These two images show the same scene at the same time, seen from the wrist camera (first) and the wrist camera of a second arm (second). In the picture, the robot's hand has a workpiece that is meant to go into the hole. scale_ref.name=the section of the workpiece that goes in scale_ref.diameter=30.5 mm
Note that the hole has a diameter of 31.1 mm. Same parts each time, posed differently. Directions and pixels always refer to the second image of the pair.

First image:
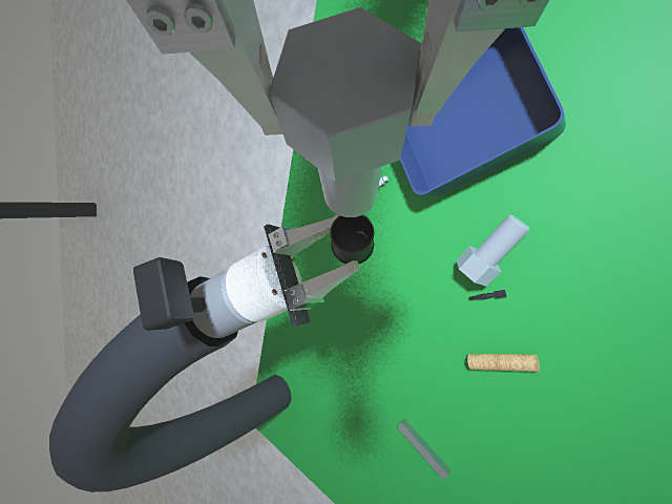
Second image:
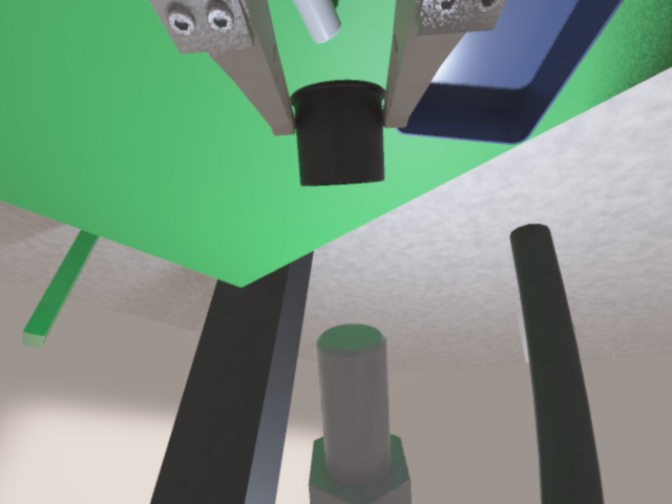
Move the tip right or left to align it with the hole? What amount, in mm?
0 mm

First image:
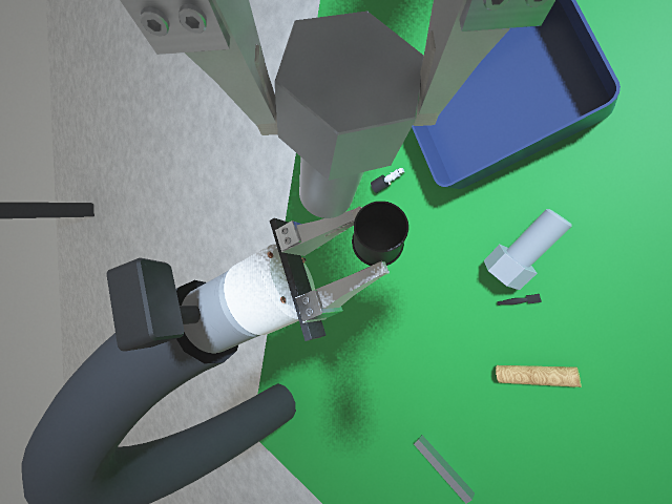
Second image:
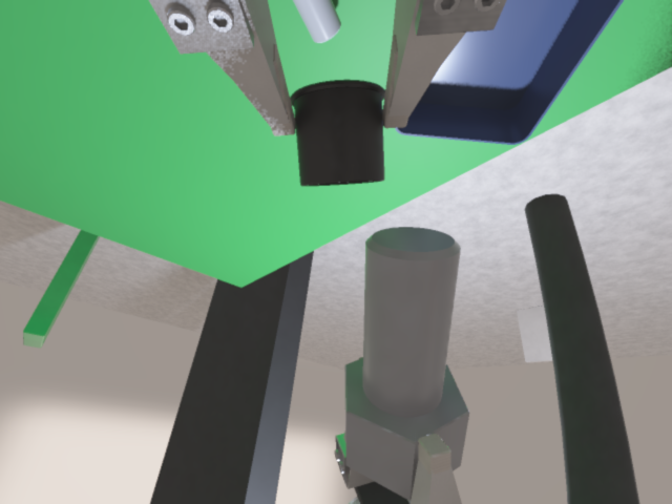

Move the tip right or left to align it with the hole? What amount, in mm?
Left, 24 mm

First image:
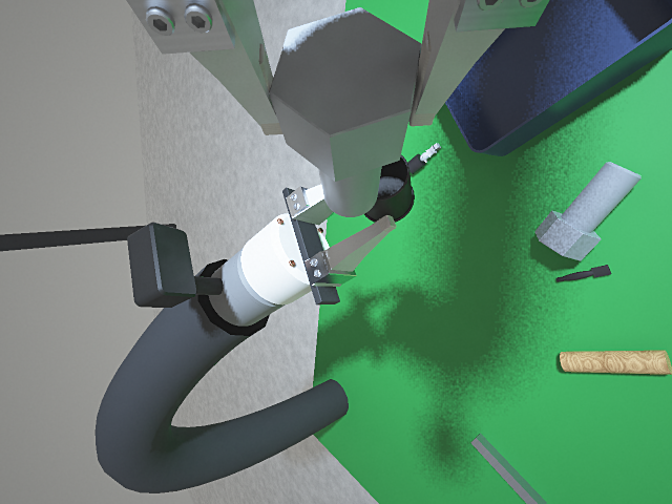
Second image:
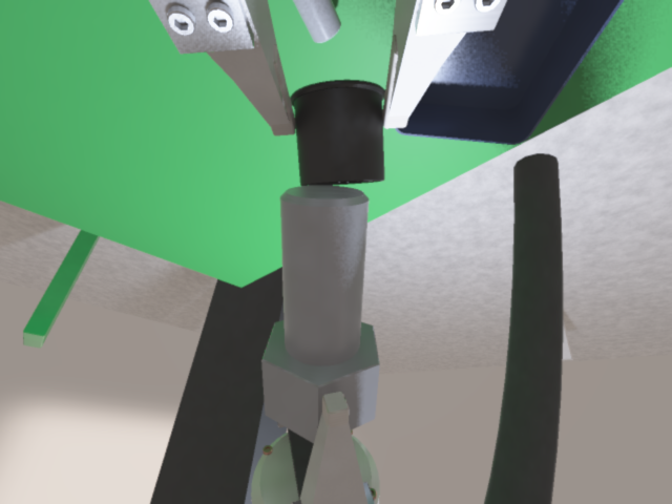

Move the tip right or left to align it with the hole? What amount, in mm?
Right, 7 mm
